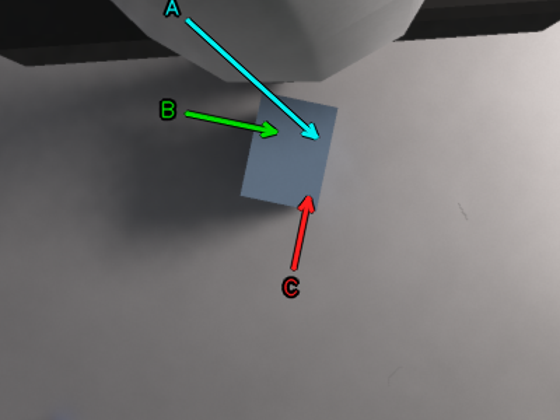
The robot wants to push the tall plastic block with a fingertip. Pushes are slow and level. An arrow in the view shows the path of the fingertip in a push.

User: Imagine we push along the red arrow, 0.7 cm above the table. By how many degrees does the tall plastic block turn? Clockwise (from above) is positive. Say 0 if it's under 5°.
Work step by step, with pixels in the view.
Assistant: The push goes from (293, 268) to (308, 198).
In the view, it goes mostly up.
The center of mass is at (289, 154).
The push's line passes right of the center of mass.
Pushing up, right of the center of mass, turns it counterclockwise.
Answer: -16
